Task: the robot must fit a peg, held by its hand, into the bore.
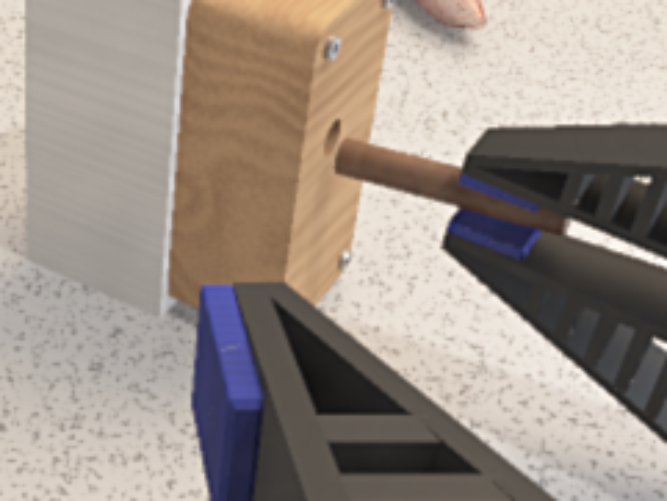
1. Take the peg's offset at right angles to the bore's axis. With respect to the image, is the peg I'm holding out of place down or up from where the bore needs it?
down
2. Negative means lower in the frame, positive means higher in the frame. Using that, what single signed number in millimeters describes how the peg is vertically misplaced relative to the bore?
-2.8 mm
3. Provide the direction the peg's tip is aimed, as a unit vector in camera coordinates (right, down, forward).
[-0.81, -0.26, 0.53]
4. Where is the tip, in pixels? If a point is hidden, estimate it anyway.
(342, 156)
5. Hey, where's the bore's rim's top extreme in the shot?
(339, 119)
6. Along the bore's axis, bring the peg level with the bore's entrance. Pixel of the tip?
(328, 151)
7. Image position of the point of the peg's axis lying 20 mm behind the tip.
(442, 182)
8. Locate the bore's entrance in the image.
(332, 137)
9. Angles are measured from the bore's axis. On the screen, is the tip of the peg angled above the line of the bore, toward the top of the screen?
No
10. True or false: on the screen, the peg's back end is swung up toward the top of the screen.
True
